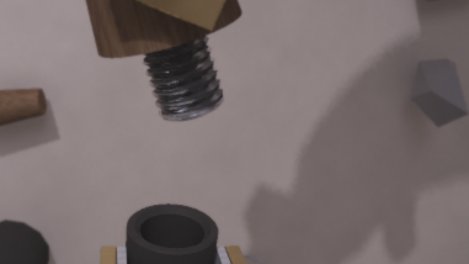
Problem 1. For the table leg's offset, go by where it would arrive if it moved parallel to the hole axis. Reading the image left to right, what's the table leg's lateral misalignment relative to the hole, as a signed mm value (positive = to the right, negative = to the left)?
+2.3 mm
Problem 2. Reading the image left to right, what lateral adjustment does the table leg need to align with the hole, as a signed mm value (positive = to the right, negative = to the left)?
-2.3 mm
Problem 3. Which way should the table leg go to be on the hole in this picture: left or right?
left
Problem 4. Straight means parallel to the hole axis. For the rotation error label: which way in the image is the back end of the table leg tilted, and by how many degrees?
Left, 19°
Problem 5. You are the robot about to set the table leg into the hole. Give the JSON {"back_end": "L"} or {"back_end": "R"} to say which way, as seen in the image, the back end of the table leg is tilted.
{"back_end": "L"}
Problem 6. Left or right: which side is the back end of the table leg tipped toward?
Left
